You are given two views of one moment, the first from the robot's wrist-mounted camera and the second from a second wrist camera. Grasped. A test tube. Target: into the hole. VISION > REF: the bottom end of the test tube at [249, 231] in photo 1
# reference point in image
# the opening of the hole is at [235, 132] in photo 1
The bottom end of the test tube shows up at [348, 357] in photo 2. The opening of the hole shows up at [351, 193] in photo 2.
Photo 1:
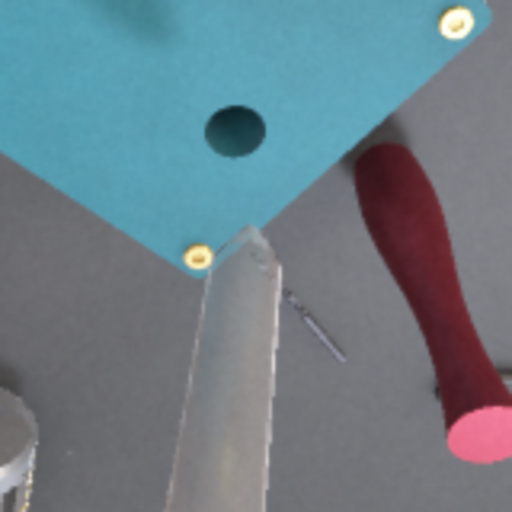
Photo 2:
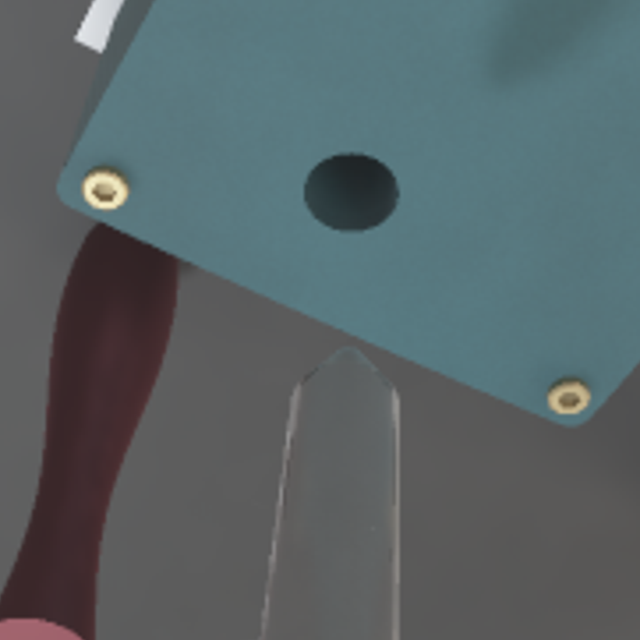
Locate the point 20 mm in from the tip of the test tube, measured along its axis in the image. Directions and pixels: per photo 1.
[239, 317]

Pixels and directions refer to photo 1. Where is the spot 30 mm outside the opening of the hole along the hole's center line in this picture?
[249, 229]

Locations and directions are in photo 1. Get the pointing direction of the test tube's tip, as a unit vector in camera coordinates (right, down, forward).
[0.16, -0.50, 0.85]

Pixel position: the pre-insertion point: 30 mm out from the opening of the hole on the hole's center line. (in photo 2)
[346, 353]

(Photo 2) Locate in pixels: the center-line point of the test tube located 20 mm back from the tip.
[341, 469]

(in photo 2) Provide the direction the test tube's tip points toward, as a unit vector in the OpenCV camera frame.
[0.06, -0.34, 0.94]

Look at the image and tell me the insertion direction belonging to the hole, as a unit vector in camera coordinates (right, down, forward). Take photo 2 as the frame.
[0.04, -0.49, 0.87]

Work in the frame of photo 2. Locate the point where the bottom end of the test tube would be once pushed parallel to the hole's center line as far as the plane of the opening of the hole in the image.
[353, 193]

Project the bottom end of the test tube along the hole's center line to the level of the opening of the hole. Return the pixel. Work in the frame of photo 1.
[235, 131]

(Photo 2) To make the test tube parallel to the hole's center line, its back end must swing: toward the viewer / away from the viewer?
away

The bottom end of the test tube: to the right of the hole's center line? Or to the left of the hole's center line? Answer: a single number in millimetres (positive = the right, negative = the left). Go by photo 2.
0

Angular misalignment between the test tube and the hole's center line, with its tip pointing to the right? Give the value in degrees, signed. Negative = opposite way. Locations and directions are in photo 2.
1
